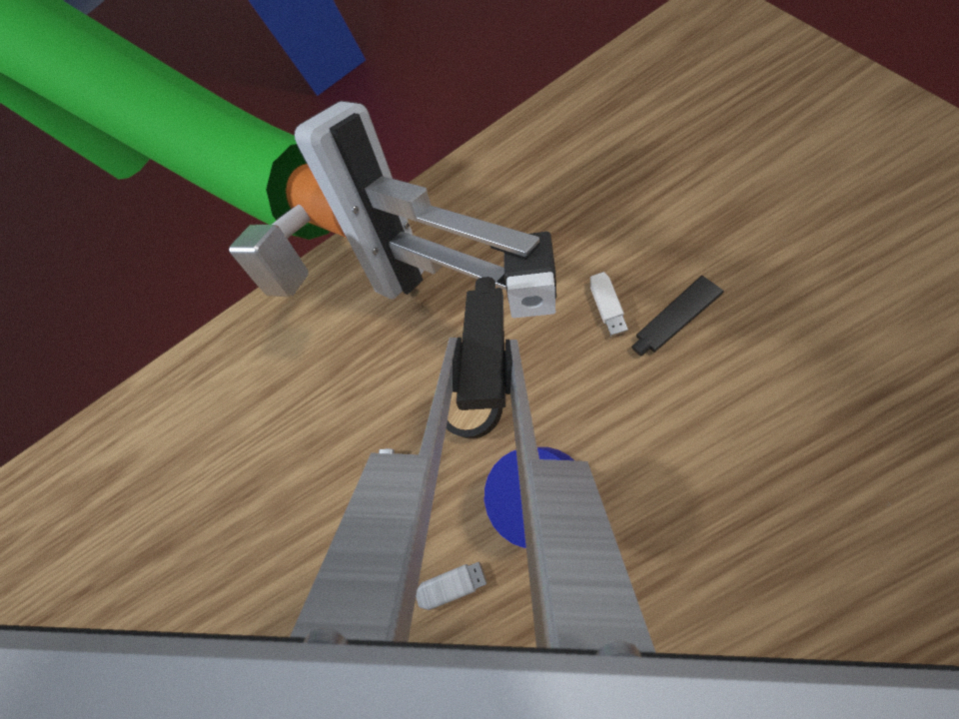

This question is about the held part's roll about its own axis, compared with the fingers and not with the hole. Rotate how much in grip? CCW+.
-10°
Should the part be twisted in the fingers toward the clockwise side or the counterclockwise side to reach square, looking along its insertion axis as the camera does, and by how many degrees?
the clockwise side, 10 degrees
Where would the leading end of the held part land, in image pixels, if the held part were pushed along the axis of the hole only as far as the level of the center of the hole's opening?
[485, 281]
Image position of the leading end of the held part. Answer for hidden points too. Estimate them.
[485, 282]
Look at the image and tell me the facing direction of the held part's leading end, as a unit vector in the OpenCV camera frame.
[0.03, -0.80, 0.60]
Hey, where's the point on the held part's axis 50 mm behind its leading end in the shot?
[482, 363]
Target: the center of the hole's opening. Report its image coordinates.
[532, 302]
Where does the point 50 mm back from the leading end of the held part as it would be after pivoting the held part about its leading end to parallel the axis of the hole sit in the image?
[482, 363]
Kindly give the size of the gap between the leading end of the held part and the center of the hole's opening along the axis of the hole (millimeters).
0 mm
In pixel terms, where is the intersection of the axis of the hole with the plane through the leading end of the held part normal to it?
[532, 302]
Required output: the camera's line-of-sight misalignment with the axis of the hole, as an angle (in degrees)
45°
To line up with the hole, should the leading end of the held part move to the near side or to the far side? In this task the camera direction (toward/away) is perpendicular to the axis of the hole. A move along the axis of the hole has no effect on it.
far side
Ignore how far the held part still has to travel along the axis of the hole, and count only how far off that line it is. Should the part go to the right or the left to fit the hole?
It should go to the right.
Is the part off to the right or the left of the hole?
It's off to the left.
